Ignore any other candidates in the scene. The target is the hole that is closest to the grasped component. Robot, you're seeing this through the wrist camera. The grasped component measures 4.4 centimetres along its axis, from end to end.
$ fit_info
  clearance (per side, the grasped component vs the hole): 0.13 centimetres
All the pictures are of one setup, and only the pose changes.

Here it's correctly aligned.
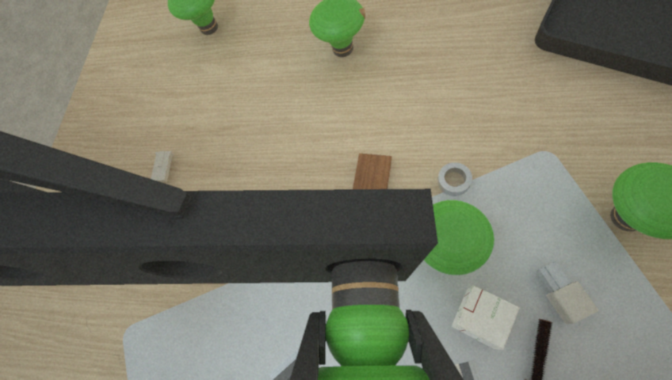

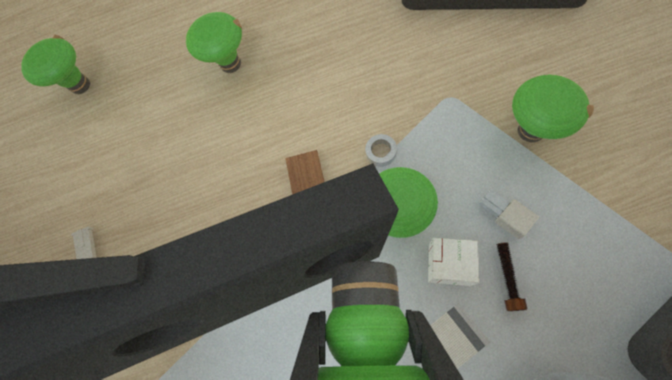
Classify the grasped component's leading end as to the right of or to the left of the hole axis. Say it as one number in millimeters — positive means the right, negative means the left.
5.4
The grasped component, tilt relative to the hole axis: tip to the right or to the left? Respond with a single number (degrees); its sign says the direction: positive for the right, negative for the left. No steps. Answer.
23
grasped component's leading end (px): (363, 269)
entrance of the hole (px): (339, 260)

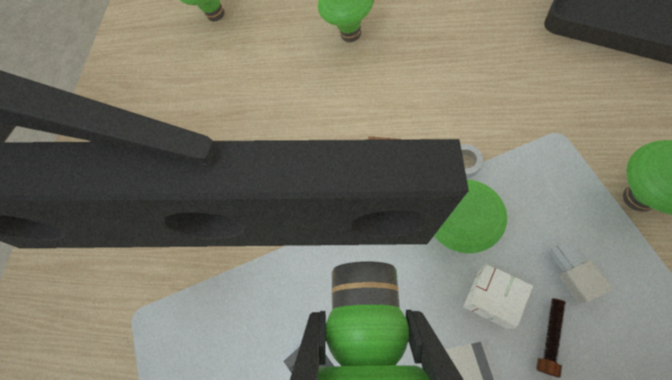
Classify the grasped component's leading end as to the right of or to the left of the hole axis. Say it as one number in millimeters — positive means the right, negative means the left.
-7.9
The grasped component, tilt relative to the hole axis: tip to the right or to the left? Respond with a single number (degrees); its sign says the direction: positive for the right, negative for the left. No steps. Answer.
0
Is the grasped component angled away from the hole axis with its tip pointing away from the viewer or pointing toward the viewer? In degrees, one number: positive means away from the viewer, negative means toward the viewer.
0
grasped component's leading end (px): (363, 269)
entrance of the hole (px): (388, 225)

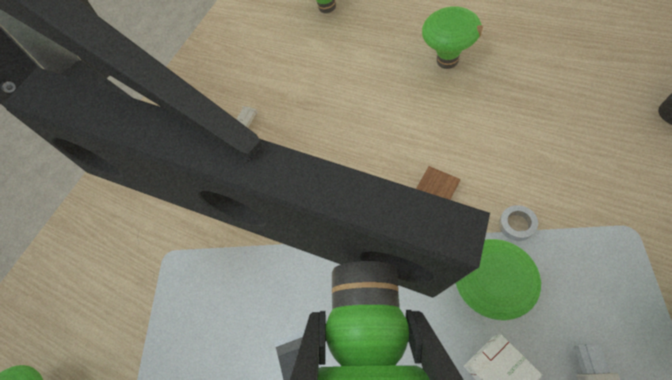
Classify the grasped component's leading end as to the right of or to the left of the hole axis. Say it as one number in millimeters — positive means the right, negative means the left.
-8.9
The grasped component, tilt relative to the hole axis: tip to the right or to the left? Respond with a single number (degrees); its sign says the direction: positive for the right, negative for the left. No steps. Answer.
-21
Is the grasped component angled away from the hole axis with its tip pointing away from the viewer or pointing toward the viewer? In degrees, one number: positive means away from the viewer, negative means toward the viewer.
-1
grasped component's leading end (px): (363, 269)
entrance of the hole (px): (396, 268)

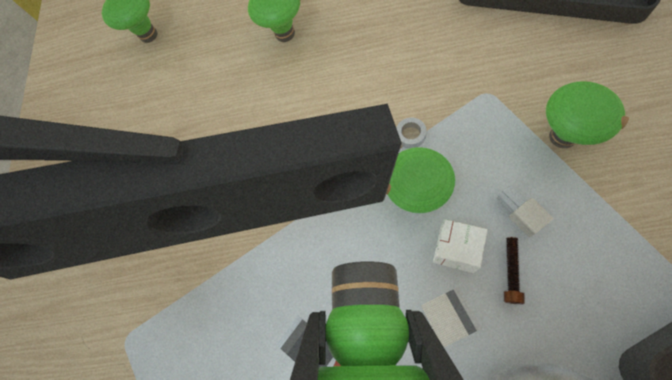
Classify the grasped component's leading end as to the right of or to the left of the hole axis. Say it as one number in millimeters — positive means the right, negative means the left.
-0.8
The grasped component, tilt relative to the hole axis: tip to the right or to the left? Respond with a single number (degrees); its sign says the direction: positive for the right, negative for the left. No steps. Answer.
12
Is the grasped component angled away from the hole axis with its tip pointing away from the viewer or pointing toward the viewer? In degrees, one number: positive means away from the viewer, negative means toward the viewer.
2
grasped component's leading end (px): (363, 269)
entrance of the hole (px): (345, 188)

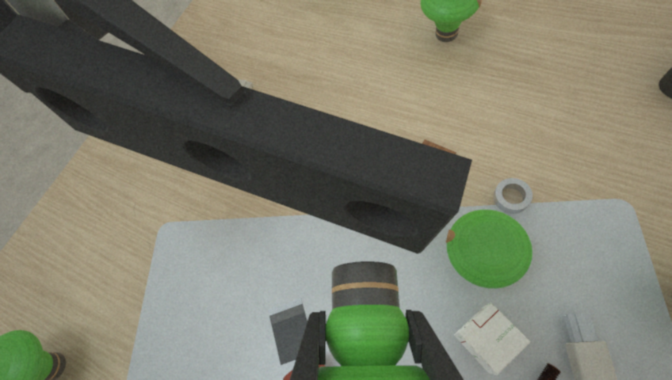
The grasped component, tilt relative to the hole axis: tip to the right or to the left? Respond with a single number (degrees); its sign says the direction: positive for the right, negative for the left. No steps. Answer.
-21
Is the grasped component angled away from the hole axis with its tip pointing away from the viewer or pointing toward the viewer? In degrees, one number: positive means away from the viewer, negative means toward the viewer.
2
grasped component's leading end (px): (363, 269)
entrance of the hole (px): (379, 219)

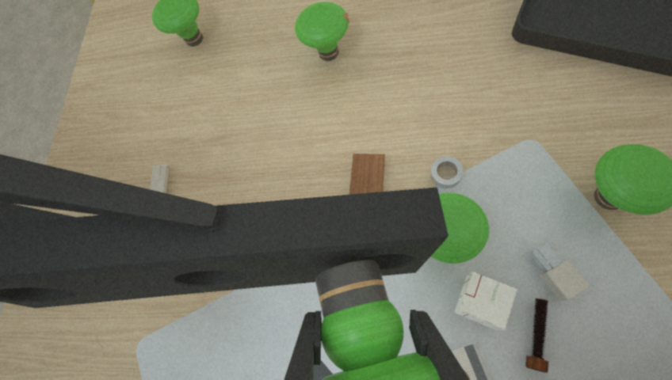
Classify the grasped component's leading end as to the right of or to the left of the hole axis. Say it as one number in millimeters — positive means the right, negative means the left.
-10.5
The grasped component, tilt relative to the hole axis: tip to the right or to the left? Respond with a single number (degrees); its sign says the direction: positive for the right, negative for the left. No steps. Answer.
-8
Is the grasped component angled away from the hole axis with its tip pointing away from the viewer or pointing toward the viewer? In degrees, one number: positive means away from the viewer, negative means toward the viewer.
-1
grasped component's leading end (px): (346, 270)
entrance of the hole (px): (379, 263)

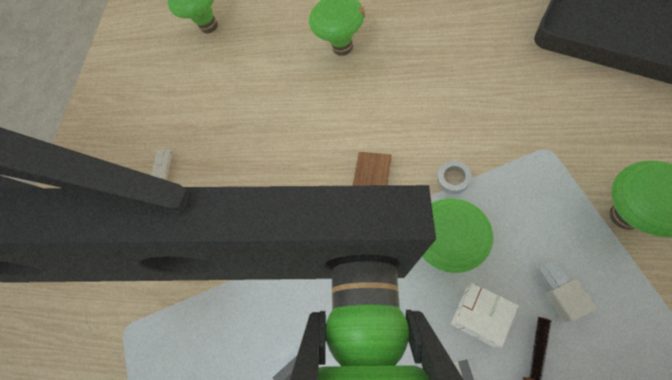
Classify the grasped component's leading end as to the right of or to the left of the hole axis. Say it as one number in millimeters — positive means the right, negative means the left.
0.4
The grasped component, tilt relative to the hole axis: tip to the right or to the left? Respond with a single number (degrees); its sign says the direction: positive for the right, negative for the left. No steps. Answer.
0
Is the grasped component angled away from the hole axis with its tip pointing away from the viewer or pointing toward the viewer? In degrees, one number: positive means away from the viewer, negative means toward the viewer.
0
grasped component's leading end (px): (364, 269)
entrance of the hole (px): (362, 264)
